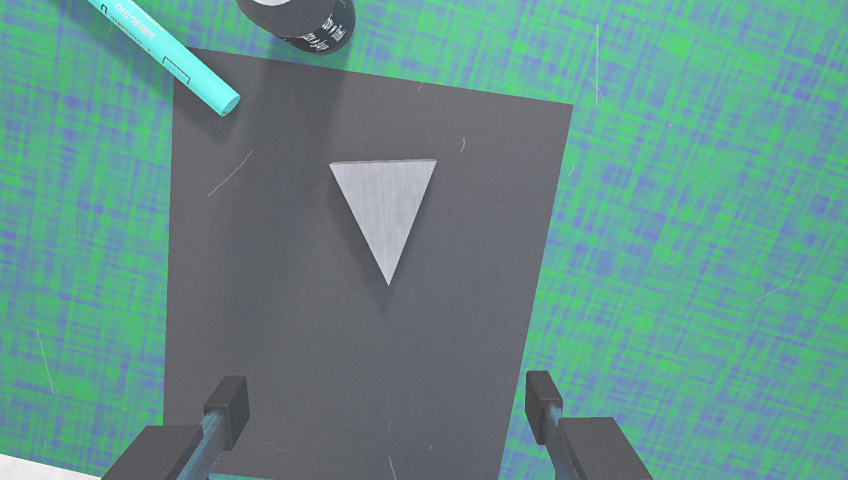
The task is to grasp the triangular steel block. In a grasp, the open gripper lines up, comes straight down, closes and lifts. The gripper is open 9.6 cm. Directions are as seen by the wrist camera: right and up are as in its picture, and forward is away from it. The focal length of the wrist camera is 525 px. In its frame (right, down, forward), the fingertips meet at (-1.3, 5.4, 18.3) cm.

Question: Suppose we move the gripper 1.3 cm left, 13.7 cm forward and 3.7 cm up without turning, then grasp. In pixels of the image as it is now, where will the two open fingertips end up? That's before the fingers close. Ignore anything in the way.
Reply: (302, 268) and (460, 265)

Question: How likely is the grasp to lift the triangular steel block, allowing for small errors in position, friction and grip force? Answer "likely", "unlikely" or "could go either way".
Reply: could go either way

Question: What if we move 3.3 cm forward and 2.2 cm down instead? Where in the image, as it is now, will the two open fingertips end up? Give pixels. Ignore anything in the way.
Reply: (275, 425) and (509, 420)

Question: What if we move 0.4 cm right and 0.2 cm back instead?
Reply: (258, 398) and (537, 393)

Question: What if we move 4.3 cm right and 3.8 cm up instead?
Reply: (373, 287) and (648, 283)

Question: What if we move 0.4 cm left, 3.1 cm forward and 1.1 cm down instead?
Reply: (265, 402) and (501, 397)
